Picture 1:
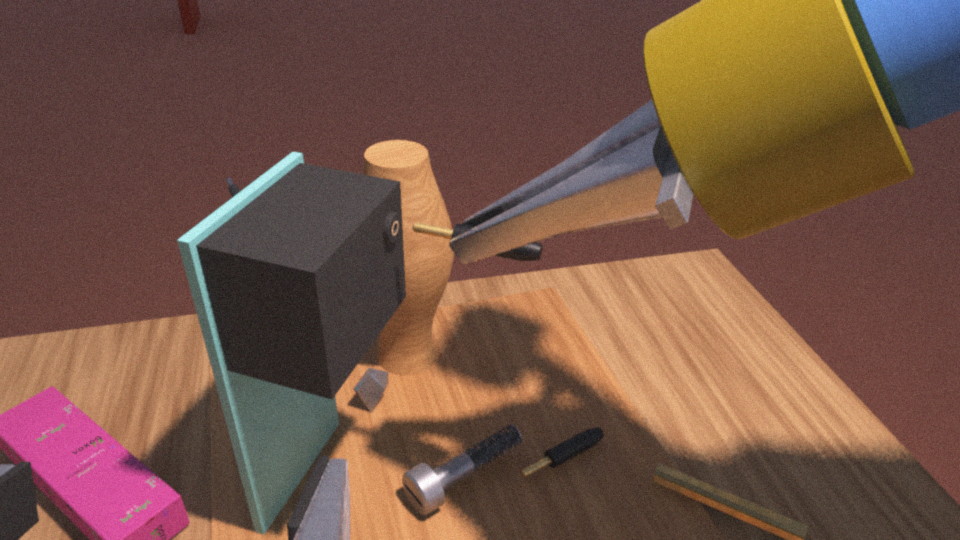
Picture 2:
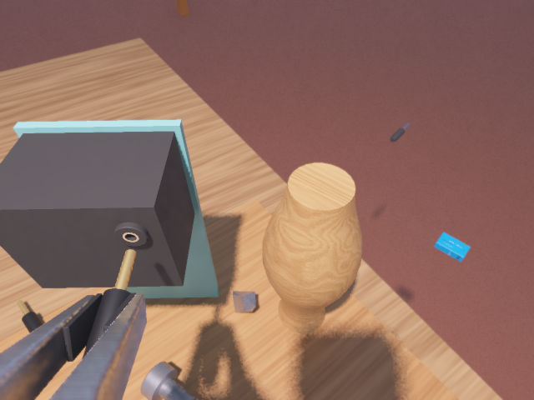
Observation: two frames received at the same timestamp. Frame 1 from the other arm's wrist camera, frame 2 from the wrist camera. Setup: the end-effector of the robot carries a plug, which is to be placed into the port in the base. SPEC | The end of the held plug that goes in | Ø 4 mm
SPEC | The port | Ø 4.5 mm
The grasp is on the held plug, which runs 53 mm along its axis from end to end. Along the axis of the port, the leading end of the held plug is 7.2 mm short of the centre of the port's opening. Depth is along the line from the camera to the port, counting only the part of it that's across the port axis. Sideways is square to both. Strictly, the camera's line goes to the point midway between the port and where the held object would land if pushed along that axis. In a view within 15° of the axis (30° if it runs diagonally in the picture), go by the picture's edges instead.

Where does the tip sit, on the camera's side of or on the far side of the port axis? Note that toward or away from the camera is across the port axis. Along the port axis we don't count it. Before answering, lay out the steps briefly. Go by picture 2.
Picture 2: tip at x=131, y=251, port at x=130, y=237
Picture 1: tip at x=413, y=226, port at x=395, y=228
Let g be the gap along the axis, d the offset away from picture 2's camera, and s the offset to the right in picture 2
s ≈ 1.7 mm
In picture 2 it looks 5.0 mm out along the axis: 0.83 g + 0.56 d = 5.0
In picture 1 it looks -2.1 mm across the axis (down is positive): 0.99 d - 0.16 s = -2.1
Solving: g = 7.3 mm, d = -1.8 mm
=> Camera's side
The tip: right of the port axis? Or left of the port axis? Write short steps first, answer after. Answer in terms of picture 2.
Tip at x=131, y=251, port at x=130, y=237
Gap along the axis ≈ 7.2 mm
Pushed straight in, it lands at x=136, y=235
Its miss has a component of 4.6 px right
Scale that way ≈ 2.69 px/mm
Offset = 4.6 / 2.69 = 1.7 mm
=> Right
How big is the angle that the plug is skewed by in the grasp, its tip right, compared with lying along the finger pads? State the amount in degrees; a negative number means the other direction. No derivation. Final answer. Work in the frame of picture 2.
0
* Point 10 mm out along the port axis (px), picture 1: x=418, y=232
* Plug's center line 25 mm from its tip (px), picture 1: x=472, y=238
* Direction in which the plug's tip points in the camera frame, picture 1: [-0.95, -0.20, 0.25]
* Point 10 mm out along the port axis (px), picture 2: x=124, y=259
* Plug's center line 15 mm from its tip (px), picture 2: x=120, y=287
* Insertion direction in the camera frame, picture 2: [-0.02, -0.74, 0.68]
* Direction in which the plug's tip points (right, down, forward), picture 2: [-0.02, -0.74, 0.67]
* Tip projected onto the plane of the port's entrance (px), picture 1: x=397, y=223
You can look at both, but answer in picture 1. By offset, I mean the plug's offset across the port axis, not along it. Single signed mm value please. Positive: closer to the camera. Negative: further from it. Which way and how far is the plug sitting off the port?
-1.4
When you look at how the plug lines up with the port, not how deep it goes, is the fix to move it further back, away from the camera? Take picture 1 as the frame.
No
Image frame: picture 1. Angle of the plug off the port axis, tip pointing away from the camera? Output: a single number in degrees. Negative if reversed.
0
